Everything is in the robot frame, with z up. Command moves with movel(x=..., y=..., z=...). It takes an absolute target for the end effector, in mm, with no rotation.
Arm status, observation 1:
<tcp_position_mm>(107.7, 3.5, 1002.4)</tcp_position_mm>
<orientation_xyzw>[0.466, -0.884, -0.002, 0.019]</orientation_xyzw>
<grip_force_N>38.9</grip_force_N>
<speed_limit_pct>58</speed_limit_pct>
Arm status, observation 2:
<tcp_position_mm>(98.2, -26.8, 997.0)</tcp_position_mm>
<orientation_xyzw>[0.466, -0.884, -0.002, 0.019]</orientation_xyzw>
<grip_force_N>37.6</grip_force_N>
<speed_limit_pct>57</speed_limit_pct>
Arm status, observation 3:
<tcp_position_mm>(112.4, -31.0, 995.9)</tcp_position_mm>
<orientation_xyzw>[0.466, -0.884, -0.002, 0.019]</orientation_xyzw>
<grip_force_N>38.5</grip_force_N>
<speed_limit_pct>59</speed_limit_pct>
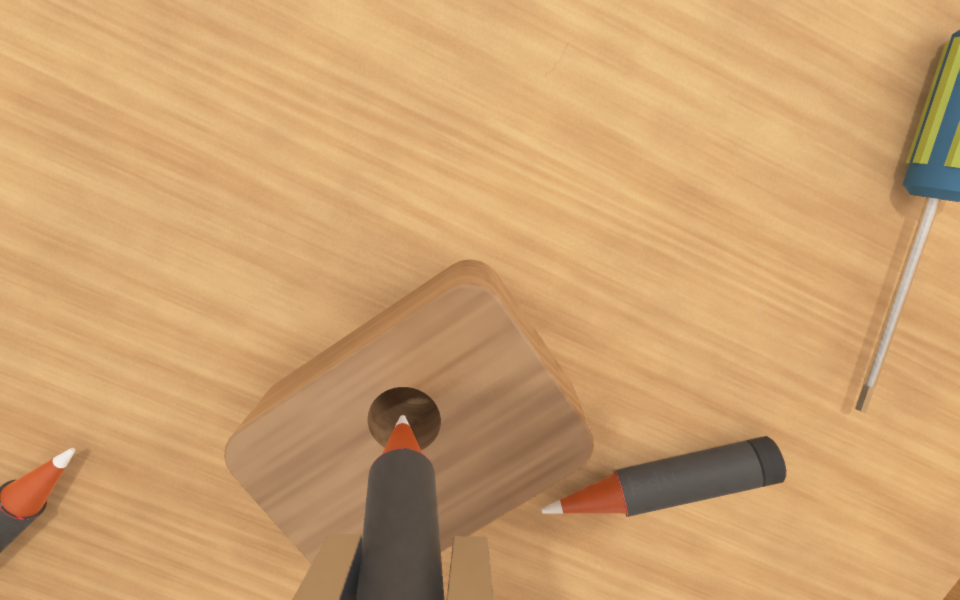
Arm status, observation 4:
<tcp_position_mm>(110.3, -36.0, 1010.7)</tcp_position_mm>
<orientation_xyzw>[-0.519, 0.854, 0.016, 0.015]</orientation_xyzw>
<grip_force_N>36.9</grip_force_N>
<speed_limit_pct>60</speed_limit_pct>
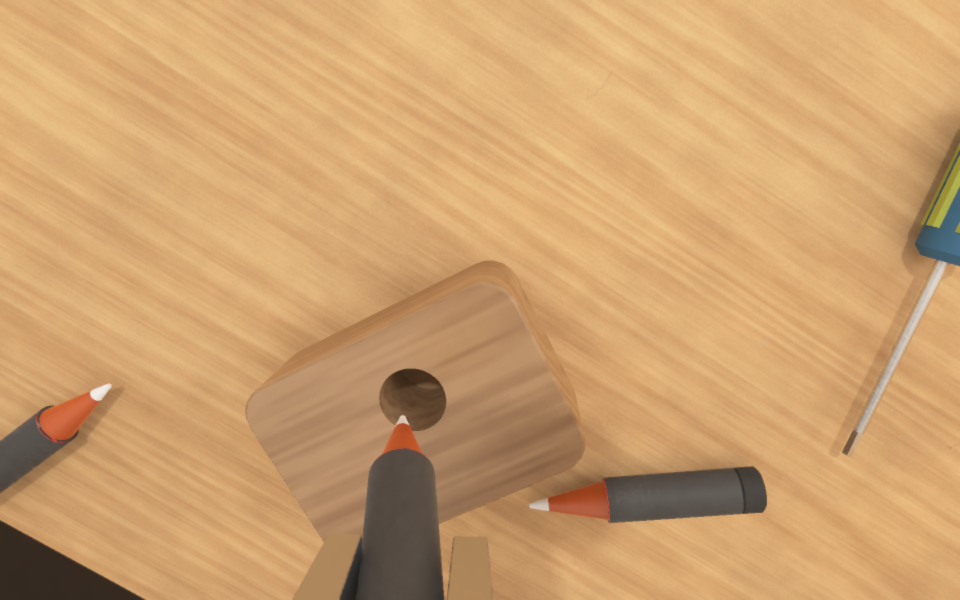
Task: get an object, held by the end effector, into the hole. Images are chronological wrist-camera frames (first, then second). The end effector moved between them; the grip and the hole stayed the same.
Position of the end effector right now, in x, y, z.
(110.3, -36.0, 1010.7)

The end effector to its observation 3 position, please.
movel(x=112.4, y=-31.0, z=995.9)
